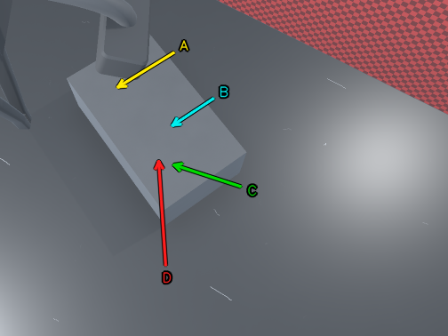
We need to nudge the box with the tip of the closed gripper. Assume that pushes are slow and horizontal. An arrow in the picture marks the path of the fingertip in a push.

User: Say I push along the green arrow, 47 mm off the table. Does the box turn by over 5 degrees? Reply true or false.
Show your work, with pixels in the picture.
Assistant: The push goes from (240, 186) to (174, 164).
In the picture, it goes mostly left.
The center of mass is at (155, 126). Projected to the push's height, it's at (155, 121).
The push's line passes below the center of mass.
Pushing left, below the center of mass, turns it clockwise.
Answer: true
